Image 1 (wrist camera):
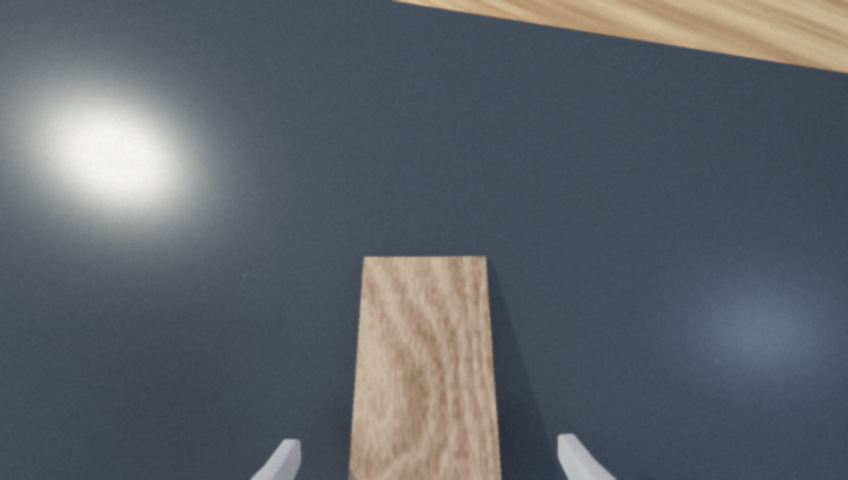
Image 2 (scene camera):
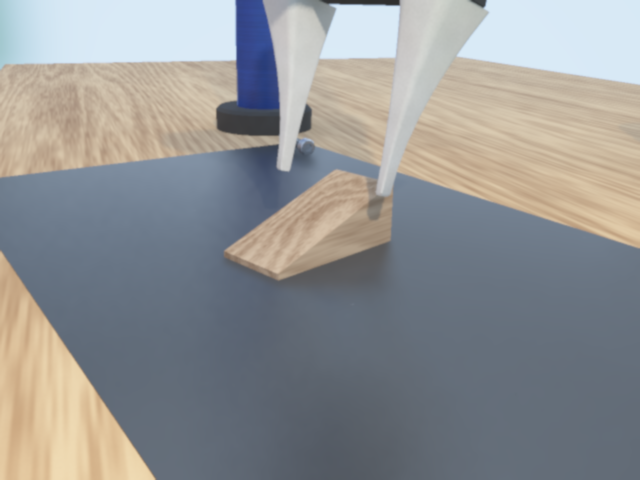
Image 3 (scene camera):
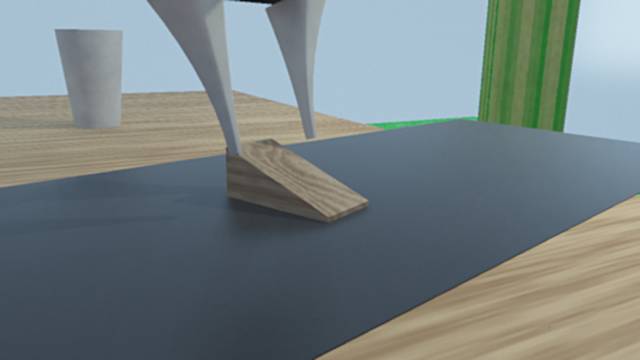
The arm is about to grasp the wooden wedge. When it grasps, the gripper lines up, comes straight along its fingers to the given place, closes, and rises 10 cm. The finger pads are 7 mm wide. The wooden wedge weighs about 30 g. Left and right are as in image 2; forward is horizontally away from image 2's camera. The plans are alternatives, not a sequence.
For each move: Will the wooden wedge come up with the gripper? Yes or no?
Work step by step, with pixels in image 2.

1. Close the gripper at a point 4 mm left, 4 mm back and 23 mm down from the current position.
Open fingertips: (277, 215) and (368, 245)
Their height above the table: 8 mm
Way in: clear.
The fingers overlap it by 16 mm from their tips.
Width at the pads: 37 mm
Once gripped, the pads press on it head-on.
Weight: about 30 g
Center of mass: (325, 224)
The pads can hold that.
Answer: Yes

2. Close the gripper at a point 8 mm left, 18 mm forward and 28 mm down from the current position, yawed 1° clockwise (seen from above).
Open fingertips: (273, 212) and (356, 240)
Their height above the table: 3 mm
Way in: a finger hits the wooden wedge at (372, 187).
Answer: No

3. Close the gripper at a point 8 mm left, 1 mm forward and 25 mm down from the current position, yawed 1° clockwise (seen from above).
Open fingertips: (271, 215) and (358, 245)
Their height above the table: 6 mm
Way in: clear.
The fingers overlap it by 19 mm from their tips.
Width at the pads: 38 mm
Once gripped, the pads press on it head-on.
Weight: about 30 g
Center of mass: (325, 224)
The pads can hold that.
Answer: Yes
